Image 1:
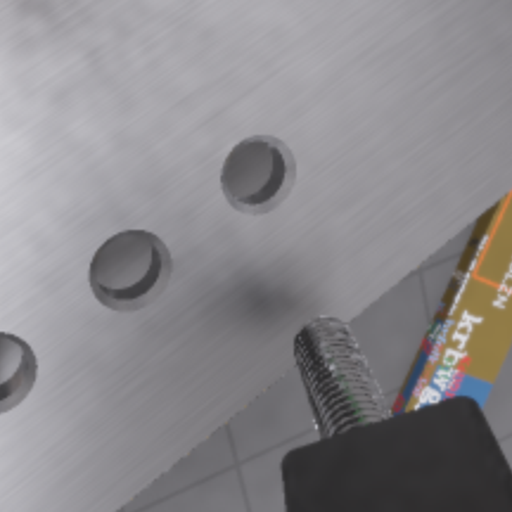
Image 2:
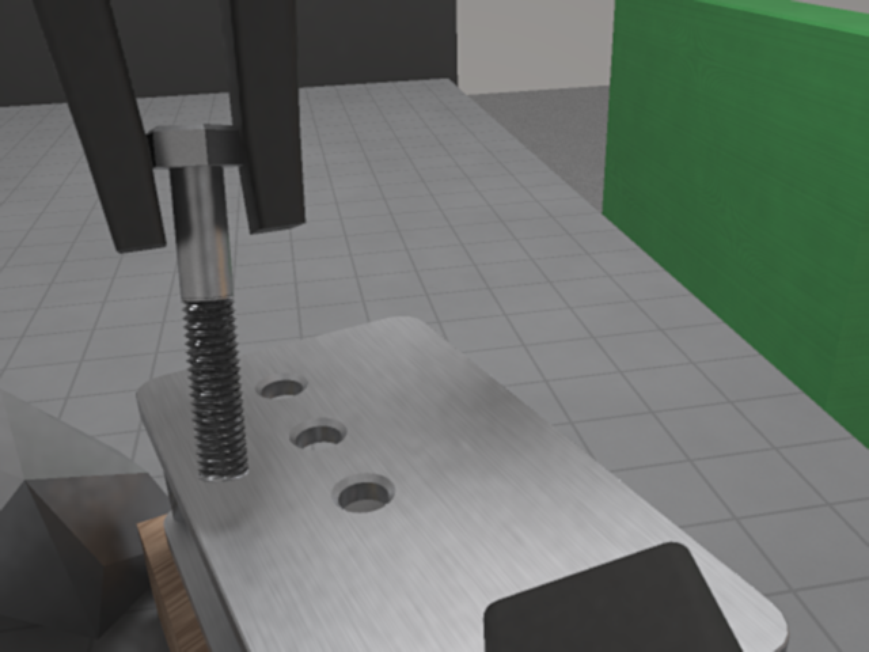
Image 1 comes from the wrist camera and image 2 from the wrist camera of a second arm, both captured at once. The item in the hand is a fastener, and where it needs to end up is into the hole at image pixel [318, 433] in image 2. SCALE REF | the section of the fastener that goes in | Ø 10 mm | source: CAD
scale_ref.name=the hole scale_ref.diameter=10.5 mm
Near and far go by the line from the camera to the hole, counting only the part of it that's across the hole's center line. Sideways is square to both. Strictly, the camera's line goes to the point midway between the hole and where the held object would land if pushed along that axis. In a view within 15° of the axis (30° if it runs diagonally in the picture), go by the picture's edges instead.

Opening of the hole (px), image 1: (131, 270)
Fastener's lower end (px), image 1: (323, 344)
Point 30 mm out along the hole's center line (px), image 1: (199, 360)
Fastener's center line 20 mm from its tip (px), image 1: (352, 419)
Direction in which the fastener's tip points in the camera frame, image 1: [-0.04, -0.20, 0.98]
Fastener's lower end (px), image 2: (223, 474)
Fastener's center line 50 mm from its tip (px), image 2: (200, 212)
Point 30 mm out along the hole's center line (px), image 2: (305, 313)
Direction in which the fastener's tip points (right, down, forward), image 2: [0.05, 0.99, 0.15]
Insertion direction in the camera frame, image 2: [0.03, 0.90, 0.44]
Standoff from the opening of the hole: 9.3 mm
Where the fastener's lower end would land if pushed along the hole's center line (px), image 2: (230, 513)
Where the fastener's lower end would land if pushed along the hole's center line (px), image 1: (296, 319)
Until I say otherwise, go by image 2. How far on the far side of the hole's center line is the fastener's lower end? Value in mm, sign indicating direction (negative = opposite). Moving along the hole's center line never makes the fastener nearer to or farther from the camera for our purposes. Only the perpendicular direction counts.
-23.4
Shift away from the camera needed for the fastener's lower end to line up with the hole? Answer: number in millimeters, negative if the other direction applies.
23.4
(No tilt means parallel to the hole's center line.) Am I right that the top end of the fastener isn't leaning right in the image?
No
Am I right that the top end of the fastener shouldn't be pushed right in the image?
Yes
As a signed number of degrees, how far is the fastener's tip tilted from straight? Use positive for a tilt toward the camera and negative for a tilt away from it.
+18°
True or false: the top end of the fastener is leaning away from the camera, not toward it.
True
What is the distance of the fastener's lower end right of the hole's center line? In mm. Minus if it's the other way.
-20.2
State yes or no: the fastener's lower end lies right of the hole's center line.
No
